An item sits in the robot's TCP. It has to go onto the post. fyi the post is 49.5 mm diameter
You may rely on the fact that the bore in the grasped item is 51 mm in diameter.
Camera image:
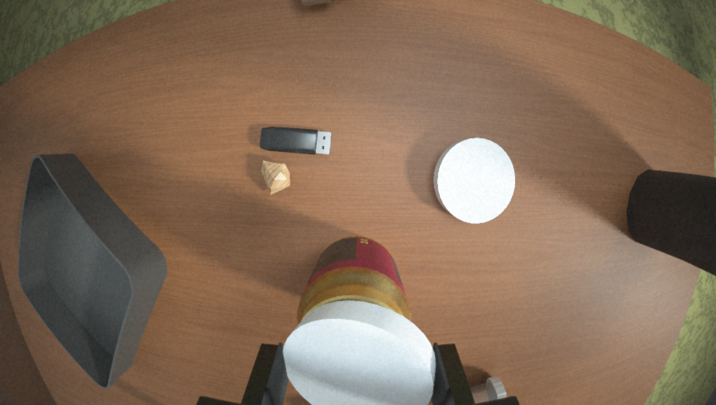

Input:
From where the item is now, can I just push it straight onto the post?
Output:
No. Swing the item's tail end 15° right and 5° to the near side, pivoting on its leading end. Shift the item 4.3 mm left and 5.3 mm to the far side. Then push it straight on.
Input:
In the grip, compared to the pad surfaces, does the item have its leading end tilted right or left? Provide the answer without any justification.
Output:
right
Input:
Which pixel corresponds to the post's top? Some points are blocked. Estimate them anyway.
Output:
[352, 344]
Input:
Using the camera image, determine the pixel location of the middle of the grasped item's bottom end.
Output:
[362, 360]
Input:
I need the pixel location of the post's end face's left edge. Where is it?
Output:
[299, 341]
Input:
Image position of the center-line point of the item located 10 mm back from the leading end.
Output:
[354, 378]
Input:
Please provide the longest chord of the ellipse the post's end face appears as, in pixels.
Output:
107
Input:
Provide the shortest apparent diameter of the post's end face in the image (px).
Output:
84
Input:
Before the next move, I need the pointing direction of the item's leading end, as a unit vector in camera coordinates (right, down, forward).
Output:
[0.28, -0.21, 0.94]
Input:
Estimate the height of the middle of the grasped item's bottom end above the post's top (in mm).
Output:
17.9
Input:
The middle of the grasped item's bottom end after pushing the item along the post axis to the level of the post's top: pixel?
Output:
[362, 335]
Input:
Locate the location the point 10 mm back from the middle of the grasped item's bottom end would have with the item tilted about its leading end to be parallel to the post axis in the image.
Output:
[362, 377]
